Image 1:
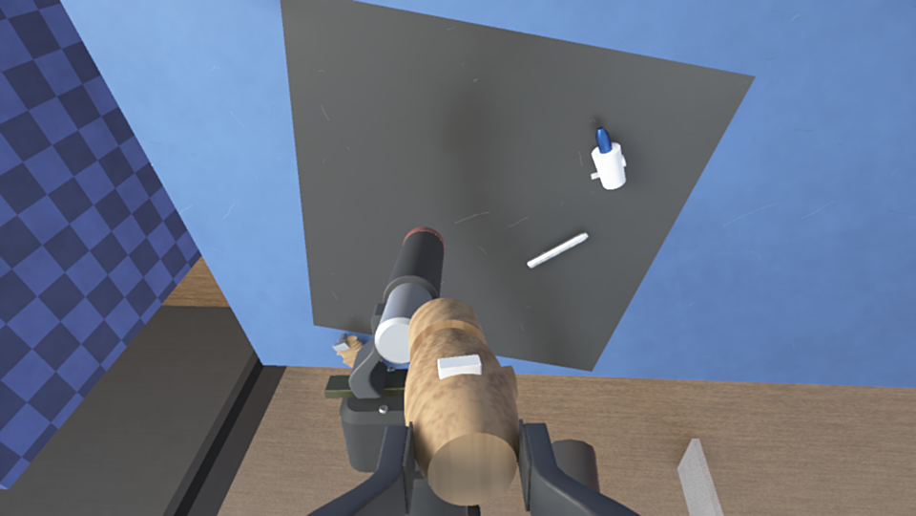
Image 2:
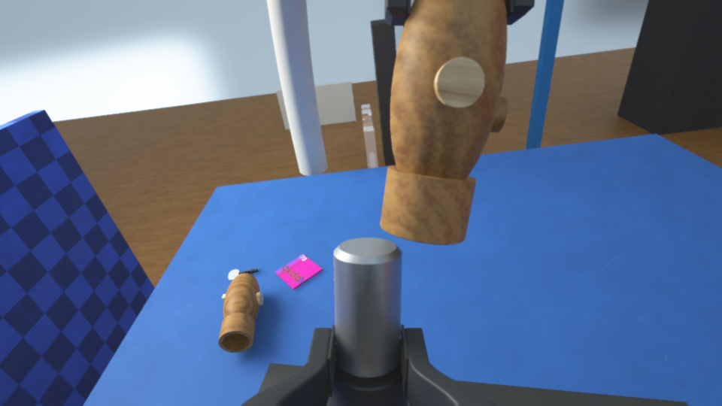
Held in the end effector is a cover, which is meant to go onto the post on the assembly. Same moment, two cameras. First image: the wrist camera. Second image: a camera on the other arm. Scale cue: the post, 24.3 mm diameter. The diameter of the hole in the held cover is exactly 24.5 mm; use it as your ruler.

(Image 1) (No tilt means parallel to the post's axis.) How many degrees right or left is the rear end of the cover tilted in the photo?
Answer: 7° right.

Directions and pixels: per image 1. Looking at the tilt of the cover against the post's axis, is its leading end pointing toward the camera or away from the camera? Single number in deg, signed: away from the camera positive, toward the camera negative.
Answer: 1

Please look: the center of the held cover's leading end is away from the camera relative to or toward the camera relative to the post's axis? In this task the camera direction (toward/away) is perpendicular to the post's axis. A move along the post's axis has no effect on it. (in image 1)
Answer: Toward

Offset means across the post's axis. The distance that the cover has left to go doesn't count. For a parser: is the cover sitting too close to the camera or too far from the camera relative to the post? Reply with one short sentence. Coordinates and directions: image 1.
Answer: It is too close to the camera.
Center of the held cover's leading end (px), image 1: (444, 330)
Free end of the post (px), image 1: (400, 343)
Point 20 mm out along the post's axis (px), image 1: (395, 367)
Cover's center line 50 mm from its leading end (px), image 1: (458, 398)
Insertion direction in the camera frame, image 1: [-0.01, -0.33, 0.94]
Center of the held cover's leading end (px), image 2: (421, 230)
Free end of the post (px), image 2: (367, 246)
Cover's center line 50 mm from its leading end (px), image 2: (444, 91)
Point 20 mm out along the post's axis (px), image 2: (367, 190)
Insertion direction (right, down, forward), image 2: [0.00, 0.98, 0.21]
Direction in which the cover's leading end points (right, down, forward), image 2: [-0.12, 0.97, 0.21]
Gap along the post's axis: 3.3 mm
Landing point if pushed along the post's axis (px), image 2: (421, 239)
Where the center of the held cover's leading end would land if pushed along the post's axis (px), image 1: (444, 326)
